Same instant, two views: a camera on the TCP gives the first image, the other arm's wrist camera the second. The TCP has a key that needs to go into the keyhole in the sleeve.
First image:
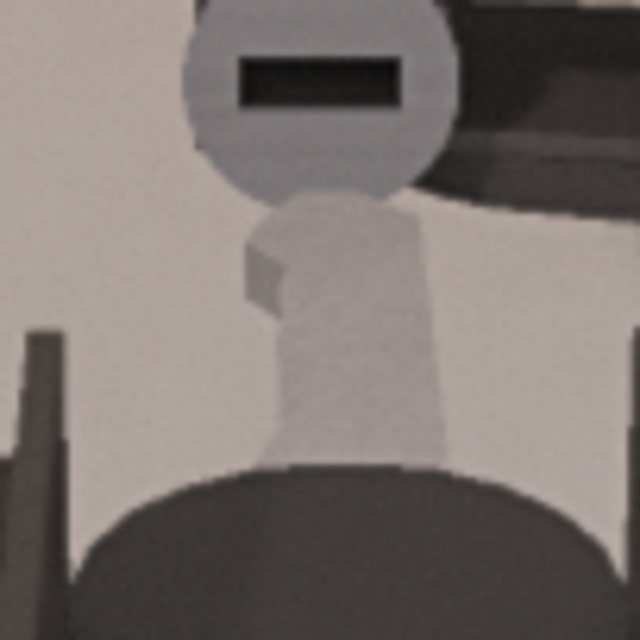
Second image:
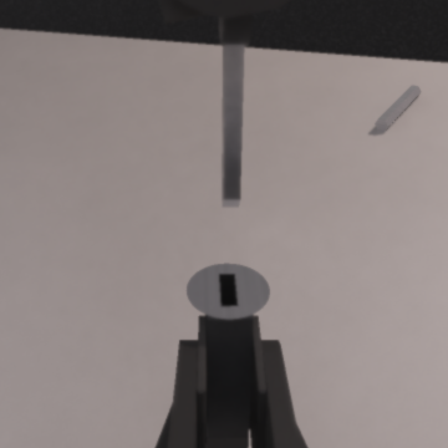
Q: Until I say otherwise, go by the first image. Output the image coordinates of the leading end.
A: [328, 217]
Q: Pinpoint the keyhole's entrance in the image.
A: [320, 82]
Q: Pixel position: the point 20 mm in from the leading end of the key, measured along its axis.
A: [338, 429]
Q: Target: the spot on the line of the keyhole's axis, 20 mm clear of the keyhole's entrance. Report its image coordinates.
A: [329, 248]
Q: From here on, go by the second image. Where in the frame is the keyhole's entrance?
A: [228, 289]
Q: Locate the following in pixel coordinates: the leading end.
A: [230, 202]
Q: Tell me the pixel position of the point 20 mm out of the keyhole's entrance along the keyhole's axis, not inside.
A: [229, 185]
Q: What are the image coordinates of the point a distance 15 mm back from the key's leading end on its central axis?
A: [231, 114]
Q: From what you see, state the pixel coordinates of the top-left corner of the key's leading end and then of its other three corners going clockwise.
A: [221, 199], [237, 198], [238, 206], [222, 207]
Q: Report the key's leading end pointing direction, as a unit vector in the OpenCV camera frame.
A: [0.00, 0.92, 0.40]
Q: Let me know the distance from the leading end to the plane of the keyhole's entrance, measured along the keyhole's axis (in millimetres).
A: 16.9
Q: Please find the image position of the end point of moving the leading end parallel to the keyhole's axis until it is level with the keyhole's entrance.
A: [228, 289]
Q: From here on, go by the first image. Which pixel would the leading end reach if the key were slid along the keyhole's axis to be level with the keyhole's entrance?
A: [320, 80]
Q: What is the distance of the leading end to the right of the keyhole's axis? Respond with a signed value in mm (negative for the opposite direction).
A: 0.0
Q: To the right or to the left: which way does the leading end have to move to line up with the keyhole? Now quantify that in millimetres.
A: 0.0 mm
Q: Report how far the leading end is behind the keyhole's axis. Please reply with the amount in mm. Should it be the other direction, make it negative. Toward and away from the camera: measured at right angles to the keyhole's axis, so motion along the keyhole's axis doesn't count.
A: -0.1
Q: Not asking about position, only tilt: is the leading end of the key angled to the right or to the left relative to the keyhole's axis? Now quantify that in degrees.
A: 0 degrees
